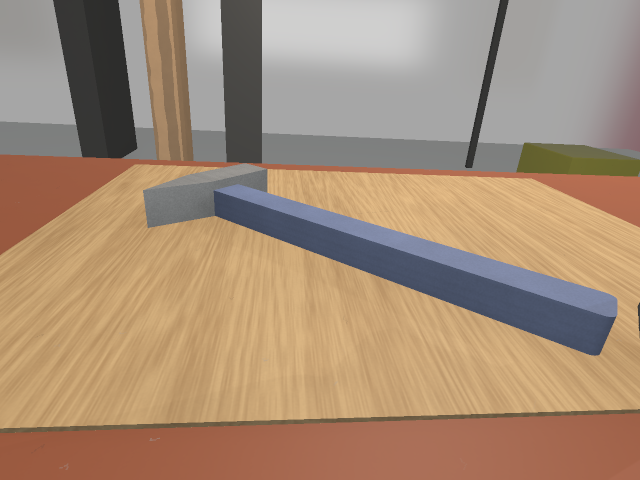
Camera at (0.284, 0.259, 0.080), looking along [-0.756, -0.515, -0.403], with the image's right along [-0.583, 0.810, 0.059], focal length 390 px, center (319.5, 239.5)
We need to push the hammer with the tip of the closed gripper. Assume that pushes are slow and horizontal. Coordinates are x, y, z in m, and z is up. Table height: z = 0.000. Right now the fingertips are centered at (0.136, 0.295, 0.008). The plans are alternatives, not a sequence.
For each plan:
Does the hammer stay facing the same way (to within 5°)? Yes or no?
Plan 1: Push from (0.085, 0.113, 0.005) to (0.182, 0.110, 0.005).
No
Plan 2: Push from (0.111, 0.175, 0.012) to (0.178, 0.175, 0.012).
No
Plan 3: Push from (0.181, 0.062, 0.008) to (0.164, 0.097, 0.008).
No
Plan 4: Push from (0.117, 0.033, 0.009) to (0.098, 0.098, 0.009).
No
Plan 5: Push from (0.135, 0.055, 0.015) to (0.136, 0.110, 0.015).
Yes
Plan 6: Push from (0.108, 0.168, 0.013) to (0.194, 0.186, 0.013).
No
